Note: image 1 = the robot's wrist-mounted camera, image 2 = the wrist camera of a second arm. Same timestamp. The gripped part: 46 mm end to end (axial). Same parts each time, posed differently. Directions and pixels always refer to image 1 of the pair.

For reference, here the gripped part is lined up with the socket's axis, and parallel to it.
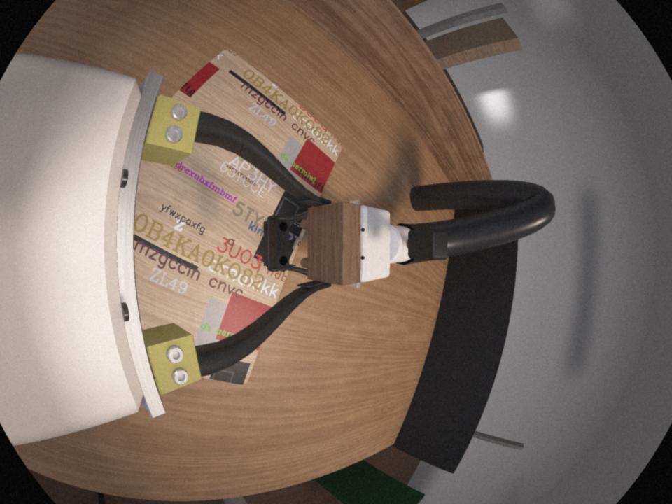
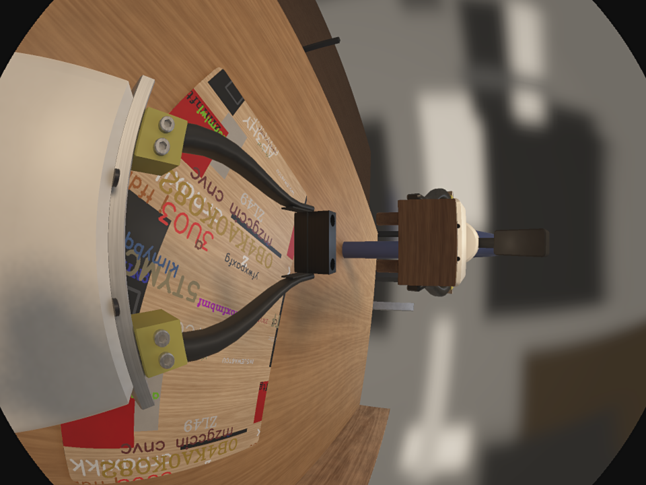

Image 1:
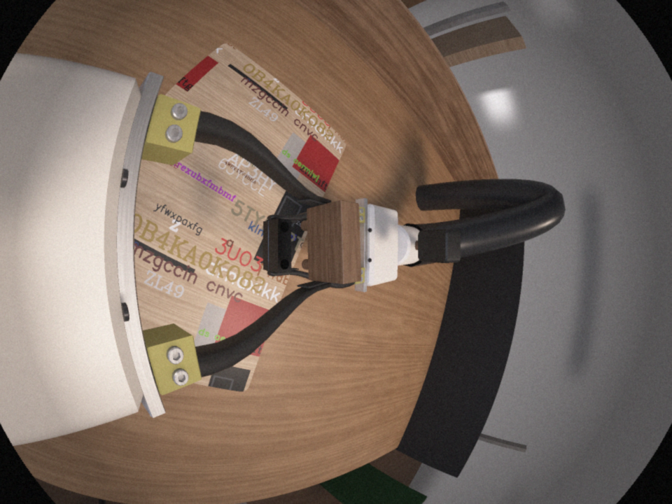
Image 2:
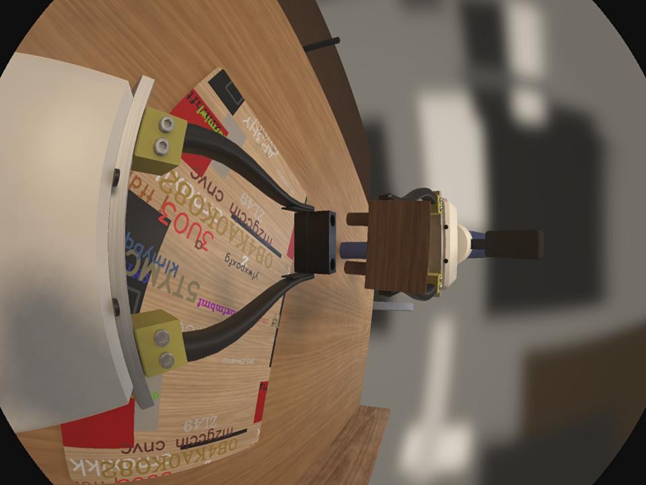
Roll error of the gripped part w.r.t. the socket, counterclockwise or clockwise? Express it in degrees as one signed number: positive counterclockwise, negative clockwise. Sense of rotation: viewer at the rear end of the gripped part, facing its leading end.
0
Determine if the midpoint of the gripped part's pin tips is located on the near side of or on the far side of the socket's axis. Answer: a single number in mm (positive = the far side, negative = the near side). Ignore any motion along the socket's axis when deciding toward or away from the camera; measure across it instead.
10
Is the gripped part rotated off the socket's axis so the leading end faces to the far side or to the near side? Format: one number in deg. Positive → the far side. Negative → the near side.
1
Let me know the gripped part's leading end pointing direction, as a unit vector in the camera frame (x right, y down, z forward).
[-0.68, 0.02, 0.73]
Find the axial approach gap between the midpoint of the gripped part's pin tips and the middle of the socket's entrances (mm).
13

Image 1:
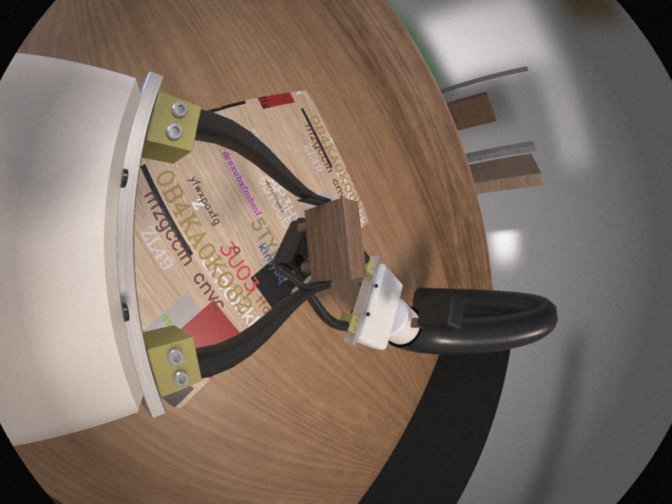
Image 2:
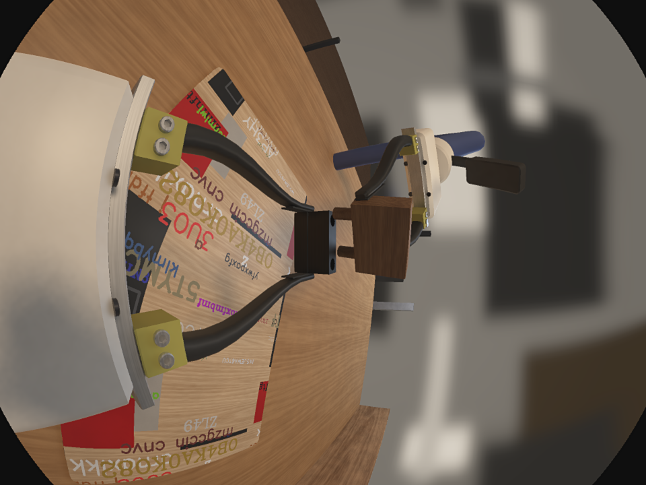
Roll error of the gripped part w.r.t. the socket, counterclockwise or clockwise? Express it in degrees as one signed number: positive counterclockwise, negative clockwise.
31
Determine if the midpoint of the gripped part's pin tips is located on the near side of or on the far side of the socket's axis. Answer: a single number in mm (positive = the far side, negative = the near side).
-6
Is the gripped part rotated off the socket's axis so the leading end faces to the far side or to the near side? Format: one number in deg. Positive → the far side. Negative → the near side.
-4
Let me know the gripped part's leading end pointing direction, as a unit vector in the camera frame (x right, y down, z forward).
[-0.77, 0.12, 0.63]
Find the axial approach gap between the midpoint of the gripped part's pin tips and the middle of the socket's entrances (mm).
2

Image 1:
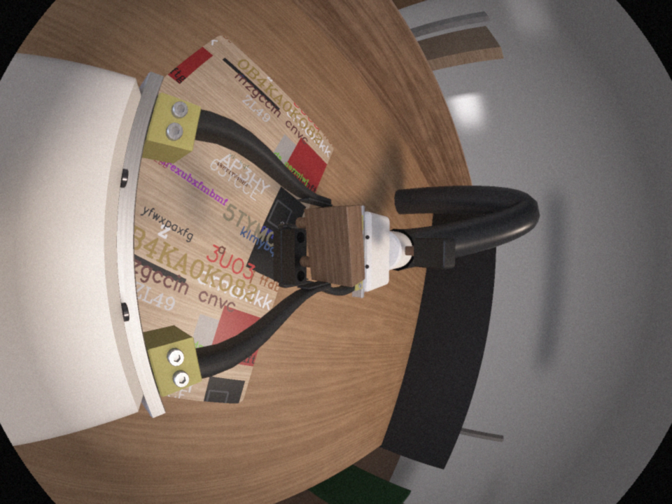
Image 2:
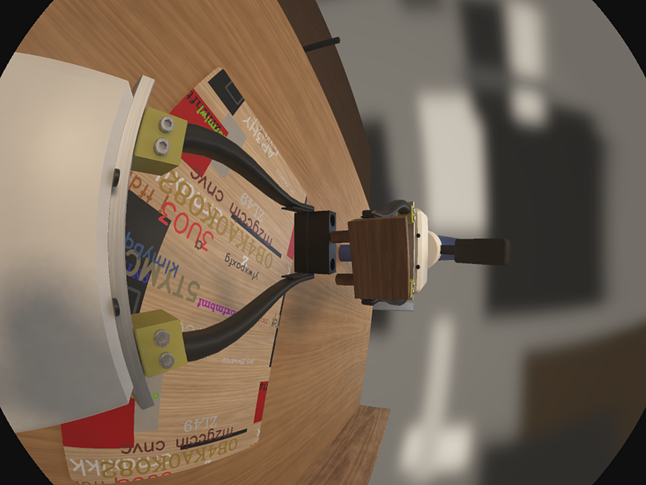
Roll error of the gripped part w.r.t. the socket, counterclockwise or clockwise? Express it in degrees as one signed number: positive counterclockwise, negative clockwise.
11
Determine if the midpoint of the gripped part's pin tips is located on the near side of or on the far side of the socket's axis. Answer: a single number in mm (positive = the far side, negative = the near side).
-1
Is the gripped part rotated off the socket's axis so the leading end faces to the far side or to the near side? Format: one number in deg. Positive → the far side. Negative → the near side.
-1
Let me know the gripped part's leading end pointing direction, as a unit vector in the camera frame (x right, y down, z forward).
[-0.80, -0.07, 0.59]
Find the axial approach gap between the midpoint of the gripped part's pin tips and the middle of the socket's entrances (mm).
1

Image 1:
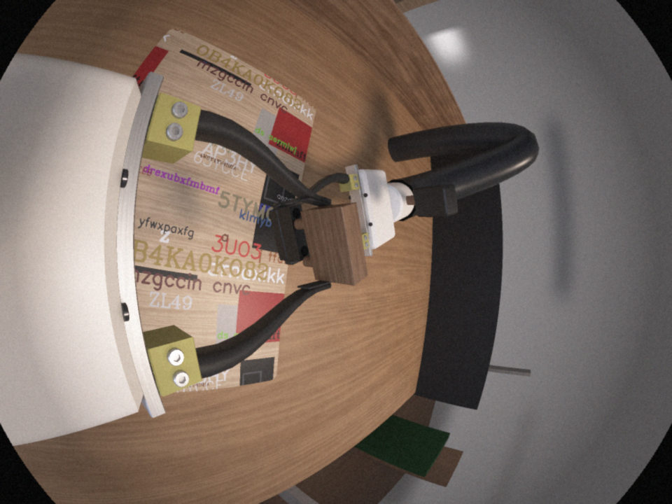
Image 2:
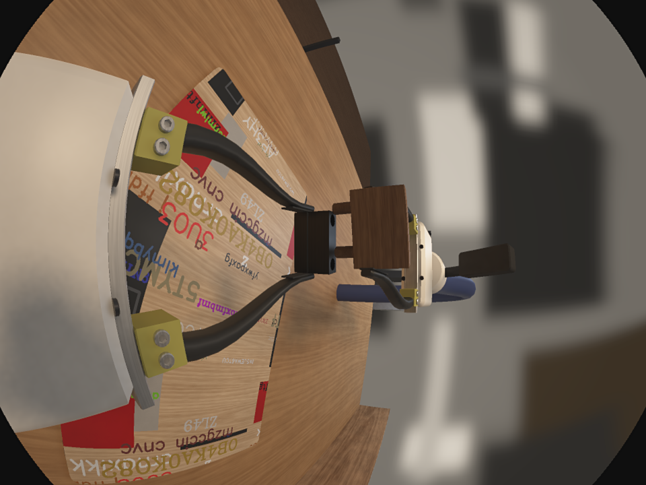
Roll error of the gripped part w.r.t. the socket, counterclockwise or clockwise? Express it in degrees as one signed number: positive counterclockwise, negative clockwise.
2
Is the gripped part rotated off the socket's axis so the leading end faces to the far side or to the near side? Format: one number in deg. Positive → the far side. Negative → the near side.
-1
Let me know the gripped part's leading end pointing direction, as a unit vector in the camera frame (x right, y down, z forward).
[-0.78, -0.04, 0.62]
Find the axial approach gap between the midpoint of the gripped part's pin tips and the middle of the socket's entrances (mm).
1

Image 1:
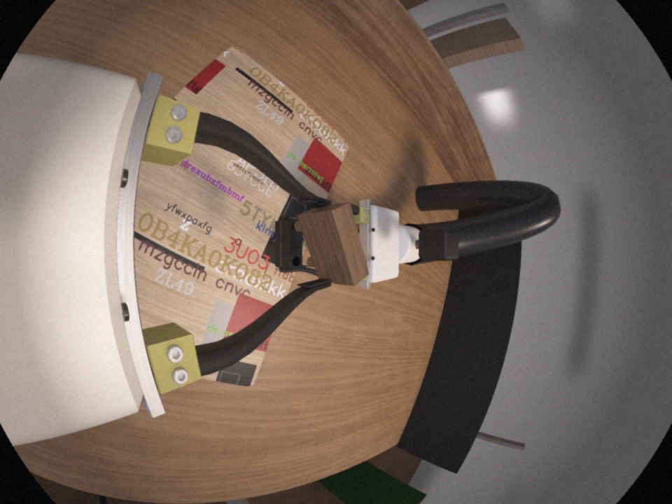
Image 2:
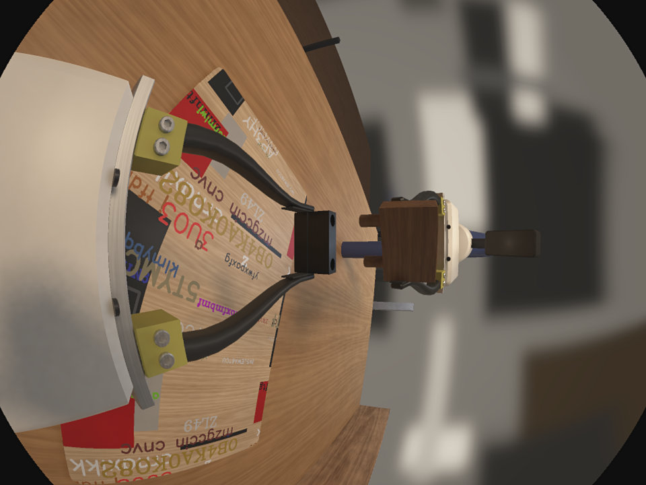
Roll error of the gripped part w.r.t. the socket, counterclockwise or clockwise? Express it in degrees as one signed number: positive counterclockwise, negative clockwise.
24
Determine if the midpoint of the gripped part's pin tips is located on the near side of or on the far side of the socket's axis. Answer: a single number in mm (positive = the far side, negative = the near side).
-6
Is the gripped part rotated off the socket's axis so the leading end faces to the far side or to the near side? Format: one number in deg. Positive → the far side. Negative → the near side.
0
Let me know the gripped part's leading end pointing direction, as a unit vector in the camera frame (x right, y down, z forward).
[-0.70, -0.03, 0.71]
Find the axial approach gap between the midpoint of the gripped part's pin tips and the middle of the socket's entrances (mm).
18
